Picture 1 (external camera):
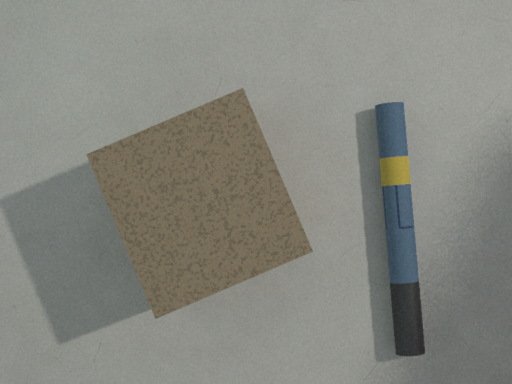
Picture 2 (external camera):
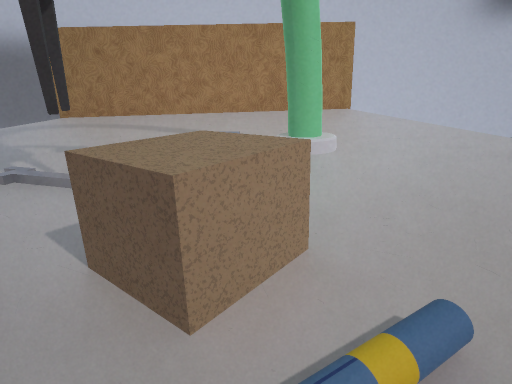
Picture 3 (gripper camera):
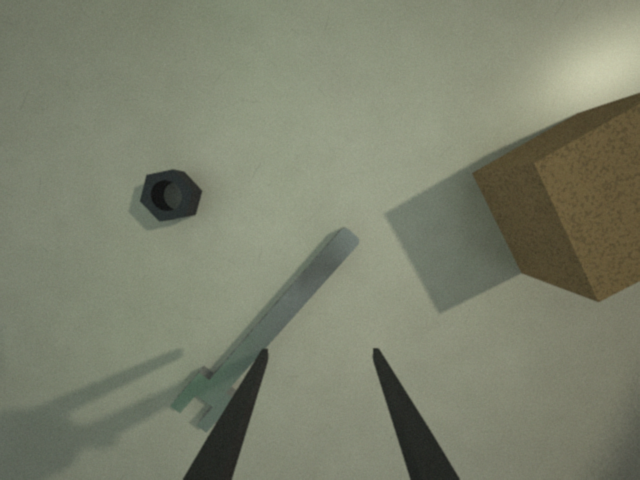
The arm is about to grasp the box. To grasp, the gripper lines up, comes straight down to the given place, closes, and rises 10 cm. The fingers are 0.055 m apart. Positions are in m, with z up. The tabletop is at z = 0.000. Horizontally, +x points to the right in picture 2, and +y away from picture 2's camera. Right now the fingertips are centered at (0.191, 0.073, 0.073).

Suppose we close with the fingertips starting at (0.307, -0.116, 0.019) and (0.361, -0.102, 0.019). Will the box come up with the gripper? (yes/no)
no
